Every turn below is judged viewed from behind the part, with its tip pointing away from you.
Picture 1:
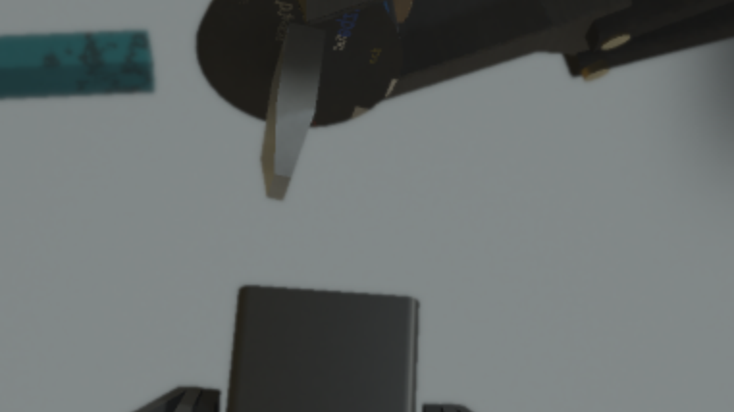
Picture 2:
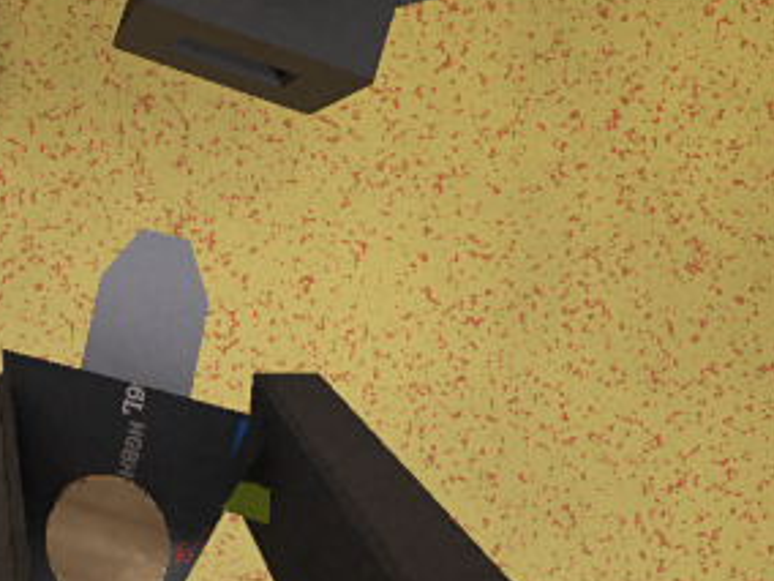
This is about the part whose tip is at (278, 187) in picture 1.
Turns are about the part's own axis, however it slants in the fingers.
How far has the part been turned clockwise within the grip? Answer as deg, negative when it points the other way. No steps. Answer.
-8

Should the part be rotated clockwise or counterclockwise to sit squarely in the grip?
clockwise
